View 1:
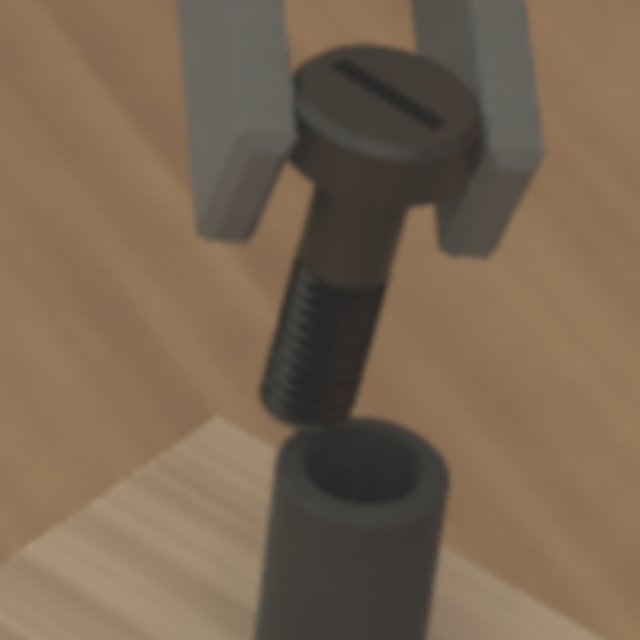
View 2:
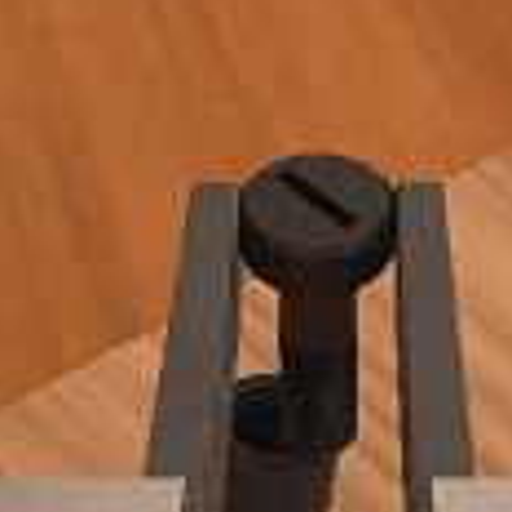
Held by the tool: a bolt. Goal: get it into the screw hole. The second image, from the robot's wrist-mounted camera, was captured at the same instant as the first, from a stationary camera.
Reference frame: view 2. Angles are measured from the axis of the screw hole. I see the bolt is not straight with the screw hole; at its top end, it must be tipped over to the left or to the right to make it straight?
It must be tipped to the right.
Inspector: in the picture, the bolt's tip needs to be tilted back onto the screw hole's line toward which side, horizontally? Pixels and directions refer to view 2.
Left
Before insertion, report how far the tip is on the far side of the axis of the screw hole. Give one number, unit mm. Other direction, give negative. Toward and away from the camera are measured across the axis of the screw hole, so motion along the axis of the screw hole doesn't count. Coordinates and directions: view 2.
-2.9
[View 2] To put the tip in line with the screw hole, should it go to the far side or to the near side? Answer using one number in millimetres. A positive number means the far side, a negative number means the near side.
2.9
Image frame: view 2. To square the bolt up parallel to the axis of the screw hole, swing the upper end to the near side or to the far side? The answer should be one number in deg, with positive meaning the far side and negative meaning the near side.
1
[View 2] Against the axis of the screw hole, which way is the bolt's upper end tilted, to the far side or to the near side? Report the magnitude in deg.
1° to the near side
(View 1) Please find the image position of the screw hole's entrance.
(362, 466)
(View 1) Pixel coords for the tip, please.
(305, 404)
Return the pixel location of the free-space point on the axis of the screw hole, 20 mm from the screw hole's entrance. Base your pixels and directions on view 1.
(398, 199)
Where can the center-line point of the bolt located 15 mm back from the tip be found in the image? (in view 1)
(358, 205)
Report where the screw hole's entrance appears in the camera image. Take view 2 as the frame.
(274, 419)
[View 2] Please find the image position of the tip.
(319, 431)
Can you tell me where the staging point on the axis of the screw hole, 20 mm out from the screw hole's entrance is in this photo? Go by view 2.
(301, 223)
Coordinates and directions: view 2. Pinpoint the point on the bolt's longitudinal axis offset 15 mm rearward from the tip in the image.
(317, 283)
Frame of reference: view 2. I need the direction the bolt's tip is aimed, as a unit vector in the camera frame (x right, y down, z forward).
[0.00, 0.82, 0.57]
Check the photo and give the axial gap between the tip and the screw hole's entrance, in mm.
2.3
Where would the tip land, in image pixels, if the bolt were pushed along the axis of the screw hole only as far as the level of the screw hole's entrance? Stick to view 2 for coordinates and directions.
(315, 453)
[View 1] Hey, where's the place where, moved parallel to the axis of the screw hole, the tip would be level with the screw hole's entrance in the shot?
(301, 434)
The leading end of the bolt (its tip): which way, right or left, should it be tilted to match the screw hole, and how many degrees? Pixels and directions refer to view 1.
Right, 6°
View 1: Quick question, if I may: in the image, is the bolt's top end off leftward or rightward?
It is off 6° rightward.
